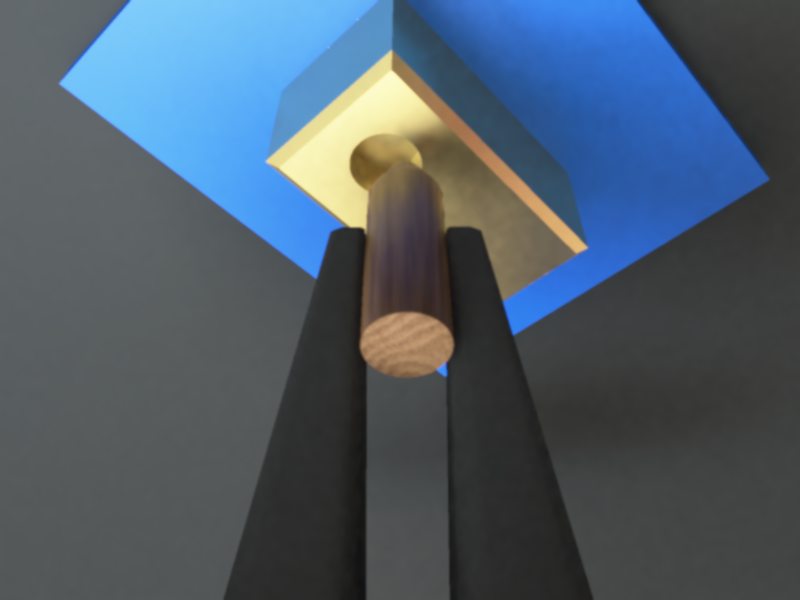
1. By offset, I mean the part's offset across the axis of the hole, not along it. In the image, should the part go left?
Yes
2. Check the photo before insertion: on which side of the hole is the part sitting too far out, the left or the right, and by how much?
The right, 3.0 mm
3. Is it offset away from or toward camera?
Toward
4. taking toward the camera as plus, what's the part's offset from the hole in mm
+0.8 mm
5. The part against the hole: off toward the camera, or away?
toward the camera
